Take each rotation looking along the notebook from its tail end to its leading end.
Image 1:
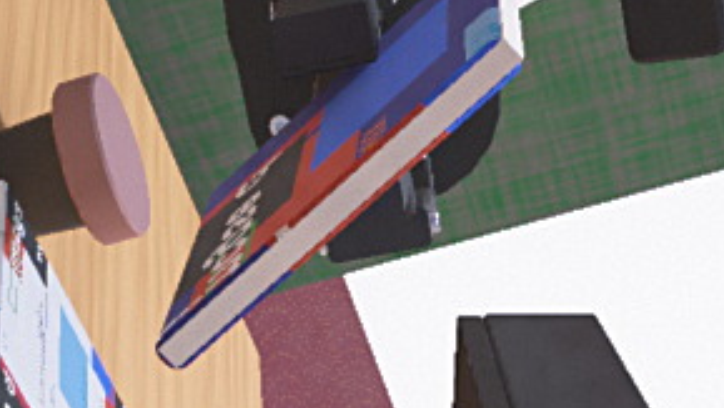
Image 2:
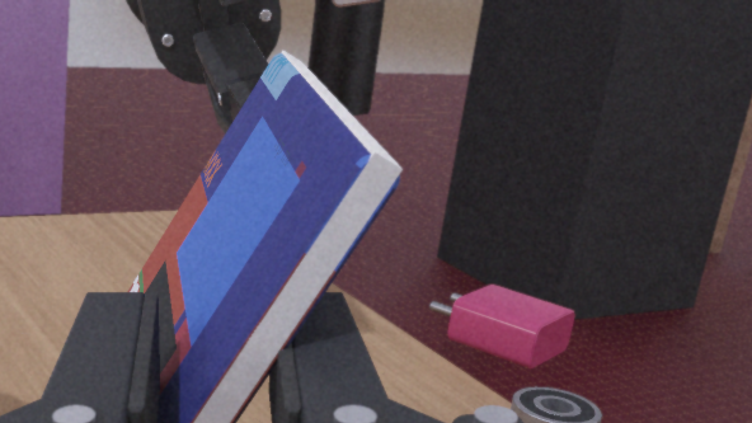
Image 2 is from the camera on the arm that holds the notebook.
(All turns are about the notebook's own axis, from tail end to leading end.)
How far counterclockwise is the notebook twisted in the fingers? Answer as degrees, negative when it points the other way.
-31.9

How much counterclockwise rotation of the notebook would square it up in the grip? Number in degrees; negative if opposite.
31.9
